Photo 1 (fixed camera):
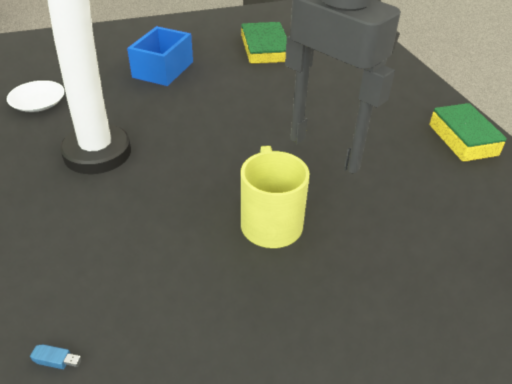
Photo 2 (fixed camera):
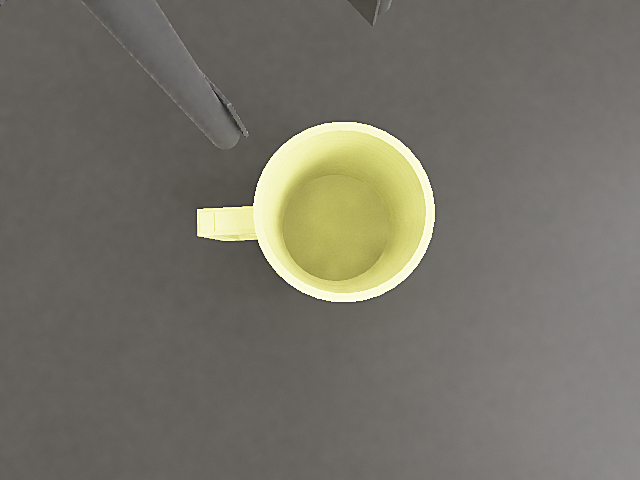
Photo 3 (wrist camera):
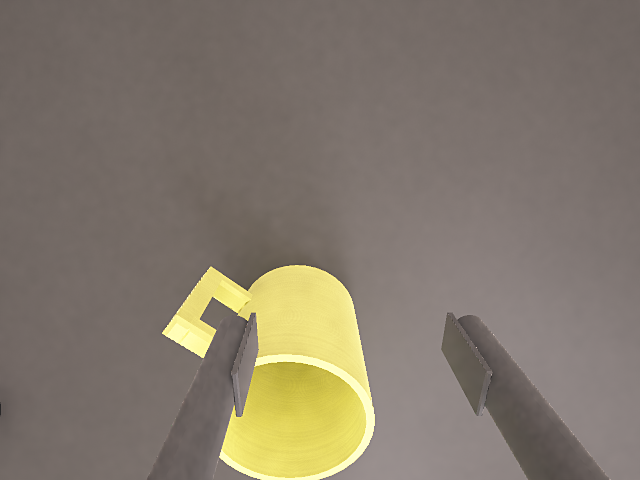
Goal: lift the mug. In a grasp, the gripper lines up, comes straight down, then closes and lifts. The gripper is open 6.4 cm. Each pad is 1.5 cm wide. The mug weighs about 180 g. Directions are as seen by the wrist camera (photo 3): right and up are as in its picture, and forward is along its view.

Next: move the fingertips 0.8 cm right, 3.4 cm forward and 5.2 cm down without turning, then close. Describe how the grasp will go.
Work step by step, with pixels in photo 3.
Open fingertips: (289, 426) and (431, 425)
Their height above the table: 7.5 cm
Way in: clear.
The fingers overlap it by 0.6 cm from their tips.
Width at the pads: 0.6 cm
Once gripped, the pads press on it head-on.
Weight: about 180 g
Center of mass: (286, 345), 4.0 cm horizontally from the middle of where it's gripped
The pads can hold that.
Answer: It's held firmly, and lifts cleanly.
